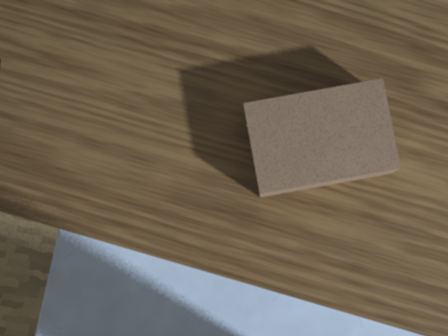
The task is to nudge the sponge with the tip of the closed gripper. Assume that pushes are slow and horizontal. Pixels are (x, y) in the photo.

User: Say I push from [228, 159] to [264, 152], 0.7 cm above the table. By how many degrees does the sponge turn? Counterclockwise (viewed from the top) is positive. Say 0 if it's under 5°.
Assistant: 0
